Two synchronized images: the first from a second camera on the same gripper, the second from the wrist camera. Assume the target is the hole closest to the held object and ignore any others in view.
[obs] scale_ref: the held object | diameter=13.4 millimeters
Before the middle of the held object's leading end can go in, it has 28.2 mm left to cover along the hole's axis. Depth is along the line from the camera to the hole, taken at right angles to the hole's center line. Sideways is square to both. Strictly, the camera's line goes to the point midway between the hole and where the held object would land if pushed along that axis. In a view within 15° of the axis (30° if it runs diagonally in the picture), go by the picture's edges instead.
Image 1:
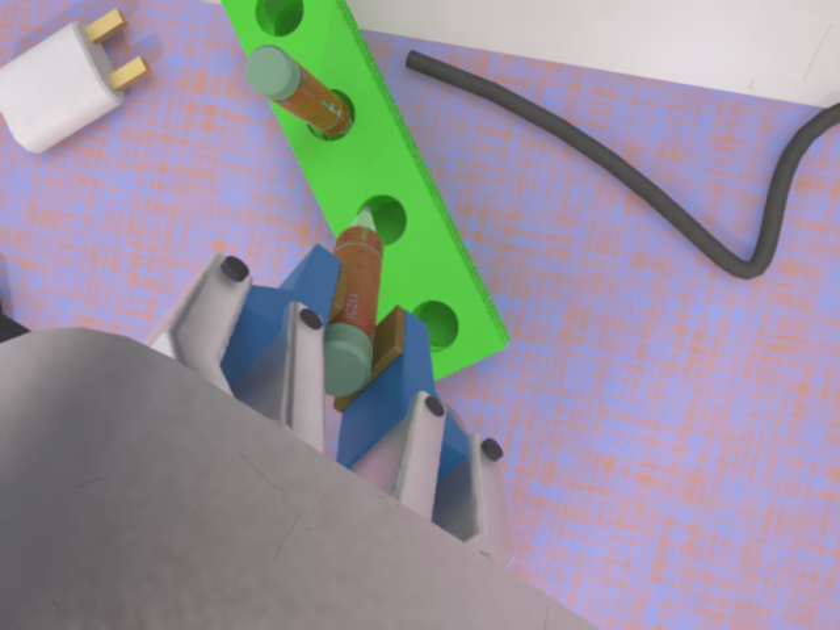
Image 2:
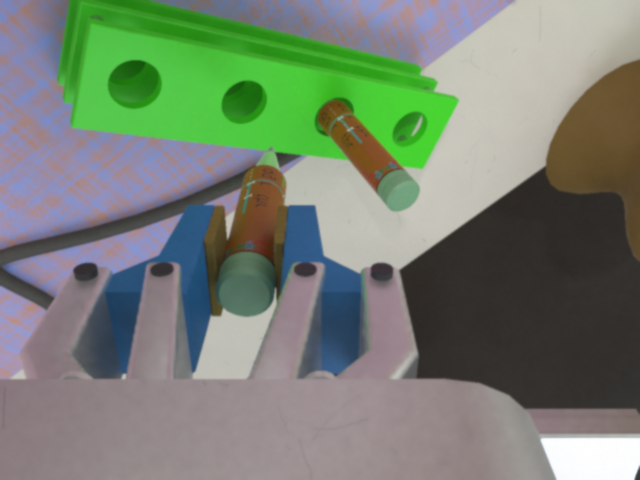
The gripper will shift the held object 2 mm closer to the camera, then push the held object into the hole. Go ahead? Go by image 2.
Not yet. Tilt the held object's rear end 15.2° right and 23.7° farther from the camera, pivoting on its leading end. Then make that move, and slide it straight in.
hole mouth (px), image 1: (381, 220)
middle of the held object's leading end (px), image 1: (366, 207)
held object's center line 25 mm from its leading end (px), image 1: (360, 240)
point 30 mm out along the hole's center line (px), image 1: (359, 213)
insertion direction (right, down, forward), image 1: [0.17, -0.06, 0.98]
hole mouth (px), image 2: (244, 102)
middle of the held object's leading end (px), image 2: (271, 148)
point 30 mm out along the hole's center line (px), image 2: (273, 144)
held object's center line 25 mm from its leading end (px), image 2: (266, 177)
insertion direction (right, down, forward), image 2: [-0.42, -0.63, 0.66]
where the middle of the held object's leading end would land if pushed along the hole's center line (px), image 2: (244, 108)
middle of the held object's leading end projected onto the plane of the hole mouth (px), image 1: (386, 215)
